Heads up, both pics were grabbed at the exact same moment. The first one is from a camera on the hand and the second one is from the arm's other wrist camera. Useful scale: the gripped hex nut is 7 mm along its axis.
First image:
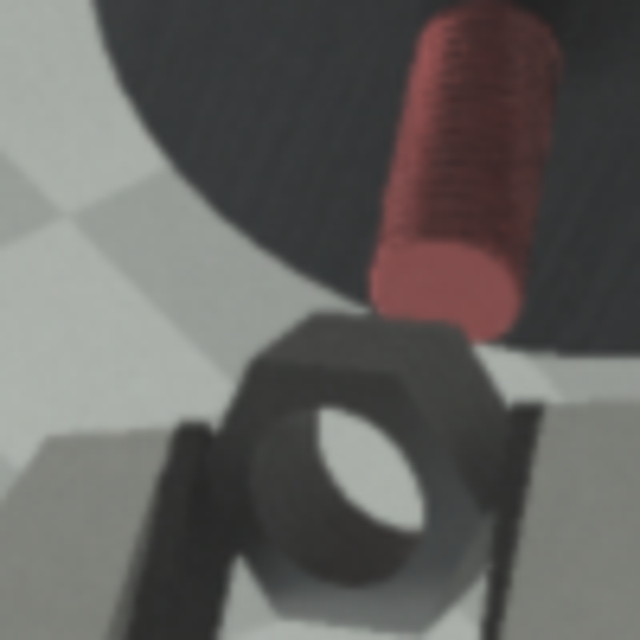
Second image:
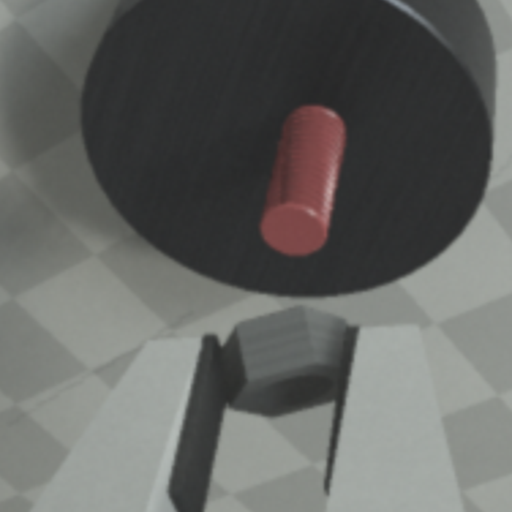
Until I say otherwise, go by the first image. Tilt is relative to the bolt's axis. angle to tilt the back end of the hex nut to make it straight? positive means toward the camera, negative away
-19°
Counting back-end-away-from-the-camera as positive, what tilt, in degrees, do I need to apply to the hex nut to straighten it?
19 degrees
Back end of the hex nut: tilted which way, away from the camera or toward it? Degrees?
Toward the camera, 19°
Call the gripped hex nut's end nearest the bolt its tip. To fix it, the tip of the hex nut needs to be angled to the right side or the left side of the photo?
It needs to be angled to the left side.
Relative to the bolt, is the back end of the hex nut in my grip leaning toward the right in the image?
No
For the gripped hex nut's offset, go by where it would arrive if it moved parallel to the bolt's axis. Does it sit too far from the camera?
No.
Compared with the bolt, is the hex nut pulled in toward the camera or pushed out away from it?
Pulled in
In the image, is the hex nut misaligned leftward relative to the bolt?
Yes
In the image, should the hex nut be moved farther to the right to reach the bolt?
Yes
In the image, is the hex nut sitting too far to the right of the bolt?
No
